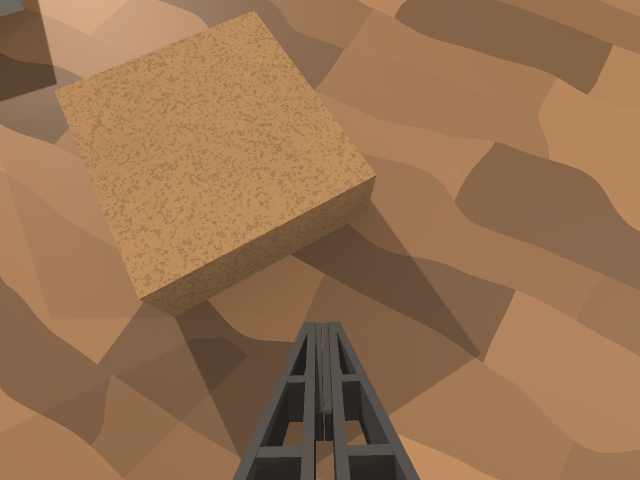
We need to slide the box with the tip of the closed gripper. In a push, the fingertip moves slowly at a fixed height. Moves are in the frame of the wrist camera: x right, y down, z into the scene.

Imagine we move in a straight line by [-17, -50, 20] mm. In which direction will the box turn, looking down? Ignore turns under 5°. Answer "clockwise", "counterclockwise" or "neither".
counterclockwise

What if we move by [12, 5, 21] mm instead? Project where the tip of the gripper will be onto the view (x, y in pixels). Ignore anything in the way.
[356, 332]

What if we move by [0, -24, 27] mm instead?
[321, 248]

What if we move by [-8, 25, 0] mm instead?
[292, 419]
